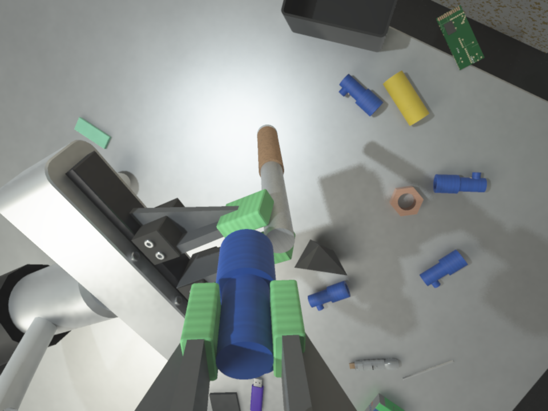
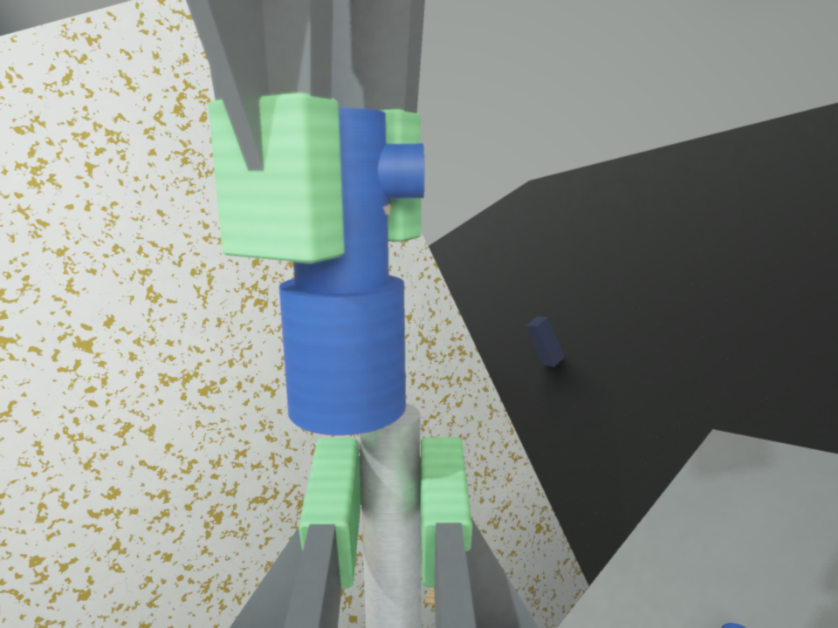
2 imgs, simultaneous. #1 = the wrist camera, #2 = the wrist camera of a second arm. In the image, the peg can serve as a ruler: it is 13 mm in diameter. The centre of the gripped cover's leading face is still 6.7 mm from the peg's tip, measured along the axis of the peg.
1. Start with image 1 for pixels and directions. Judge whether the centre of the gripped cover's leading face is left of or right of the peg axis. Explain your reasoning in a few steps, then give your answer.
Leading end at (246, 250), peg at (279, 240)
Gap along the axis ≈ 6.7 mm
Pushed straight on, it lands at (246, 241)
Its miss has a component of 32.7 px left
Scale that way ≈ 2.37 px/mm
Offset = 32.7 / 2.37 = 13.8 mm
So: Left
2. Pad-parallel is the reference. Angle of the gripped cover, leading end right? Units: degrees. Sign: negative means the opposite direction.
0
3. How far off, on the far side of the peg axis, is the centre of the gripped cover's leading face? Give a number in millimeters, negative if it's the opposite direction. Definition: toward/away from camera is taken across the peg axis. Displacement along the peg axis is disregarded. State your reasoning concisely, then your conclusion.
Image 1: leading end at (246, 250), peg at (279, 240)
Image 2: leading end at (347, 409), peg at (389, 414)
Let g be the gap along the axis, d the offset away from image 1's camera, and s the offset to the right in image 1
s ≈ -13.8 mm
In image 1 it looks 2.4 mm out along the axis: 0.58 g + 0.81 d + 0.06 s = 2.4
In image 2 it looks 1.2 mm out along the axis: 0.91 g - 0.21 d + 0.37 s = 1.2
Solving: g = 6.7 mm, d = -0.8 mm
So: -0.8
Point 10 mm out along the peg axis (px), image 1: (281, 255)
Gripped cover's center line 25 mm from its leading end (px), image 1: (246, 294)
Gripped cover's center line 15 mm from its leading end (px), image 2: (344, 331)
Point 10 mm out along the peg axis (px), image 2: (388, 369)
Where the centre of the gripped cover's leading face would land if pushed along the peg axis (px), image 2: (349, 441)
